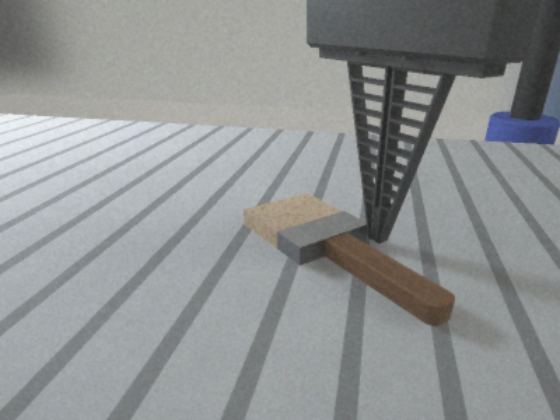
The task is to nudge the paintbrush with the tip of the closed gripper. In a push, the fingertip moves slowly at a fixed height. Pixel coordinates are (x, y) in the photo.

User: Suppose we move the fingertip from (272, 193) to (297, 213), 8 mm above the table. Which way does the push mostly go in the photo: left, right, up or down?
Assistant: right

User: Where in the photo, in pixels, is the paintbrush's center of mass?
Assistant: (327, 238)

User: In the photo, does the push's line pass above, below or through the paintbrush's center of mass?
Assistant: Through it

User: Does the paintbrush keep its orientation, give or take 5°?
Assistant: Yes.
